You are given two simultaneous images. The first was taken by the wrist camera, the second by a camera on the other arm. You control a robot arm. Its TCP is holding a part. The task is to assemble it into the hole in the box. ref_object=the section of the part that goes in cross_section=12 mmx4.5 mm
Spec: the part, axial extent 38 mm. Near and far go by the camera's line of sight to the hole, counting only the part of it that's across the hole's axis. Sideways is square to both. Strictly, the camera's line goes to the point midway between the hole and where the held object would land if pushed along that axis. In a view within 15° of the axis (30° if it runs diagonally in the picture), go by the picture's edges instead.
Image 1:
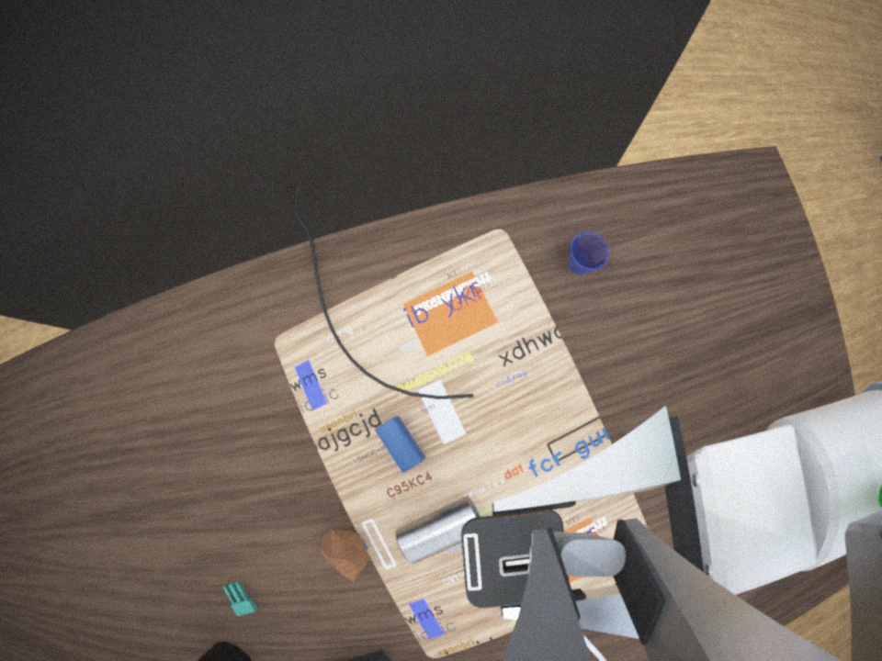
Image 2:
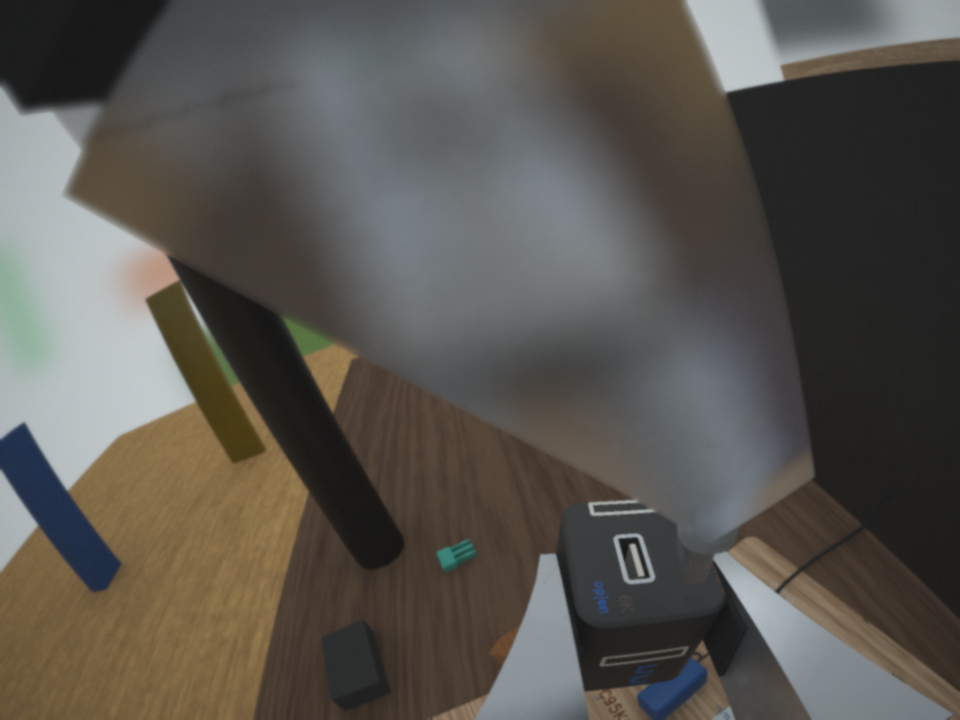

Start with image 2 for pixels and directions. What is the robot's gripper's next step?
Tilt the part's tail end 4° right and 3° away from the camera, pivoting on its tip. Roll it 11° counterclockwise, as seen from its tail end. Move the part 11 mm left and 7 mm away from the camera. Then push it straight in.
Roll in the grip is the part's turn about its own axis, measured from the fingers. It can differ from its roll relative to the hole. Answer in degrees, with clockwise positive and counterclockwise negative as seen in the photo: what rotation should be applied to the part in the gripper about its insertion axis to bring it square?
-8°
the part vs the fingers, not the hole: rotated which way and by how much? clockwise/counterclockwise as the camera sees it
clockwise, 8°
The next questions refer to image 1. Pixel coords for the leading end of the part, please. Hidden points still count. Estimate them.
[558, 544]
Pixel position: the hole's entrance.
[520, 564]
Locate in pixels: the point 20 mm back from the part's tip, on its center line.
[574, 550]
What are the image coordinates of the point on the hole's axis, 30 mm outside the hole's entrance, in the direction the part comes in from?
[534, 571]
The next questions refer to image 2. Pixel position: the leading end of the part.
[689, 559]
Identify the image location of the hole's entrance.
[633, 557]
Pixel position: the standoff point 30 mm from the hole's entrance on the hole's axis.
[663, 453]
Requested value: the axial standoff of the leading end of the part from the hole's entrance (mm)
12 mm
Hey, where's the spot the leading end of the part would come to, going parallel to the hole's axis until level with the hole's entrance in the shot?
[673, 596]
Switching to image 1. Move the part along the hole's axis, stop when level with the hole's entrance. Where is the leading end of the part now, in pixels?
[550, 543]
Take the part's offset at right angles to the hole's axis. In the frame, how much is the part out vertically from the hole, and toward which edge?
7 mm, toward the top edge
